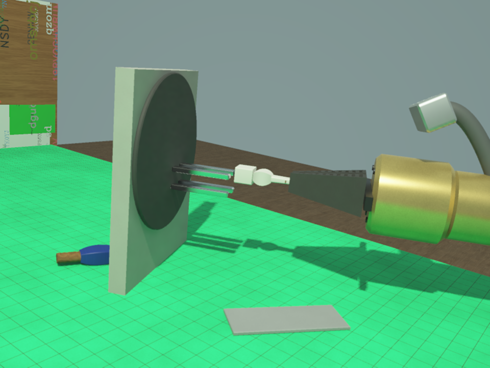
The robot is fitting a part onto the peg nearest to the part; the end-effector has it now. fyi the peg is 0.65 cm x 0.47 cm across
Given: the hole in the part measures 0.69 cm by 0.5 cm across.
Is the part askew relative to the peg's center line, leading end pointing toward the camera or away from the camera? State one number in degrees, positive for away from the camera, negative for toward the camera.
0

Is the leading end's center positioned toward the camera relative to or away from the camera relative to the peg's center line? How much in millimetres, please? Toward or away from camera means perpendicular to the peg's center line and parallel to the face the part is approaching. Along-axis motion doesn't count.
Hard to tell from this view: somewhere between 14.0 mm toward and 3.0 mm away. I'd look again from closer, or from another side.
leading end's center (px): [236, 173]
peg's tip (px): [235, 173]
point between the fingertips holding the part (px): [290, 181]
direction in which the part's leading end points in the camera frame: [-0.97, -0.15, 0.21]
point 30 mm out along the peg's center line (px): [267, 177]
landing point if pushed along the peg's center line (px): [235, 173]
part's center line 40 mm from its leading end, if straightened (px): [279, 179]
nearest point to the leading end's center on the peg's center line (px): [236, 173]
